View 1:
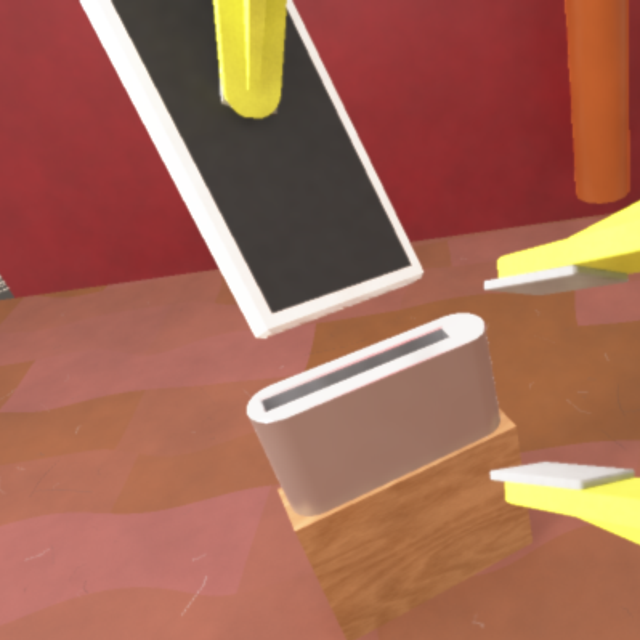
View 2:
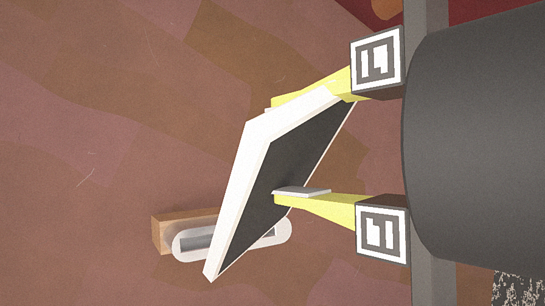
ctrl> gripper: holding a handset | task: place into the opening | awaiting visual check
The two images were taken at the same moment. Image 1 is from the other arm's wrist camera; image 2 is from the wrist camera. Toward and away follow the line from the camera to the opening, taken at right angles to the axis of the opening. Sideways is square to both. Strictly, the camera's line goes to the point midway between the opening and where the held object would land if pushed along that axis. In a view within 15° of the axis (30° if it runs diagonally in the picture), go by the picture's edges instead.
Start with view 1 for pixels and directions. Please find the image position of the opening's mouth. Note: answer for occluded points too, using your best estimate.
(358, 366)
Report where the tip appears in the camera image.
(350, 305)
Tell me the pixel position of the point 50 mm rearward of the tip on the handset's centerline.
(279, 163)
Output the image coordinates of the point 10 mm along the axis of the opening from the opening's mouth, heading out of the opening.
(351, 342)
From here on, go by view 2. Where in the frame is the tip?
(249, 241)
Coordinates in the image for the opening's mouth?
(231, 236)
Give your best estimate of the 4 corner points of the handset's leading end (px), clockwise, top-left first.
(205, 273), (279, 210), (284, 215), (211, 280)
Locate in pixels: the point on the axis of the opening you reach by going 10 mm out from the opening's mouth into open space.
(236, 239)
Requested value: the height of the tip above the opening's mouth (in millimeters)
23.6 mm
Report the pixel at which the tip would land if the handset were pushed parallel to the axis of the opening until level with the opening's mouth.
(236, 236)
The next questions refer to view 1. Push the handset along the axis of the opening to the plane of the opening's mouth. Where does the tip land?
(367, 363)
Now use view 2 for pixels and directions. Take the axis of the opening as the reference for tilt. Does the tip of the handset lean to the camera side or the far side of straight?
It leans to the far side, by 22°.
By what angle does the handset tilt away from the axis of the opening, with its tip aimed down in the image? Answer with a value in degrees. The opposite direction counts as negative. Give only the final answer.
28
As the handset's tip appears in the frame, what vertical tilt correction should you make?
Tip tilted up
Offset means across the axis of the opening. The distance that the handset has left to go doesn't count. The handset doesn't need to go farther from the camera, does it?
No, it doesn't.
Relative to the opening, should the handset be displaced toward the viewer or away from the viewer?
Toward the viewer
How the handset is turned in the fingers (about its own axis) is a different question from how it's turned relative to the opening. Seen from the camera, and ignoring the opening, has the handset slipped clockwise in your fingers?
No
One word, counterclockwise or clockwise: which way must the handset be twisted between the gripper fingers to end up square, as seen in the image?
clockwise
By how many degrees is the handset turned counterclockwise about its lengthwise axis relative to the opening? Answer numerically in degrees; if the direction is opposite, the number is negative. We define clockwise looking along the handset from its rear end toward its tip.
29
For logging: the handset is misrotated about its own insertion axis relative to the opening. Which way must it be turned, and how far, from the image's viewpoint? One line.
clockwise 29 degrees
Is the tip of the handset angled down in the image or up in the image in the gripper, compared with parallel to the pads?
down
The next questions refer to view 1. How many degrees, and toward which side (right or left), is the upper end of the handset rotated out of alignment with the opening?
10° to the left
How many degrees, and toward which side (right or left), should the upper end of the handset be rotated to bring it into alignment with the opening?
10° to the right
